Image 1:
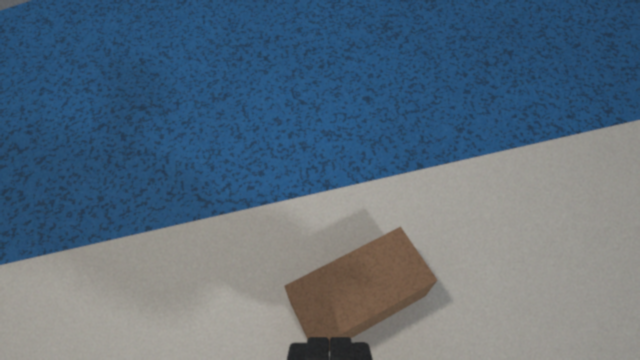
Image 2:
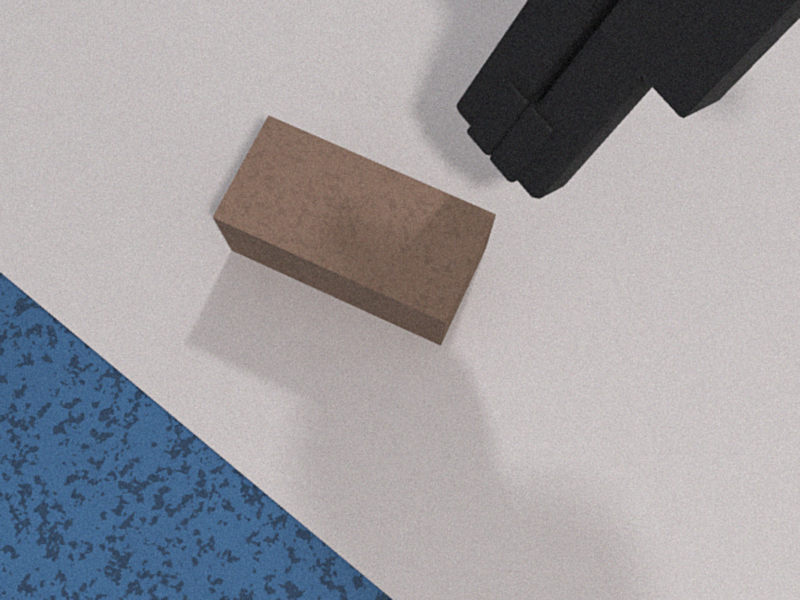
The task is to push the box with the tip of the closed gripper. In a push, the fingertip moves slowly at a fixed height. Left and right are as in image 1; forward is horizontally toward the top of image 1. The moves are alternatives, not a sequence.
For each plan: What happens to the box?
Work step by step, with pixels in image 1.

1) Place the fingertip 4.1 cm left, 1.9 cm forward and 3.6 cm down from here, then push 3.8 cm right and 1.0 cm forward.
Center of mass: (359, 291)
Path: (241, 324) to (323, 302)
The line of the push goes through the center of mass.
That leaves almost no lever to turn it.
Answer: It slides along with almost no turn.

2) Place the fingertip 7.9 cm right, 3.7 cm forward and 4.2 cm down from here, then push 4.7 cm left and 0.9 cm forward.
Center of mass: (359, 291)
Path: (486, 287) to (391, 271)
Looking along the push, its line passes 1.6 cm right of the center of mass.
Pushing on the right turns it counterclockwise.
Answer: It slides, and turns counterclockwise by about 15° (seen from above).
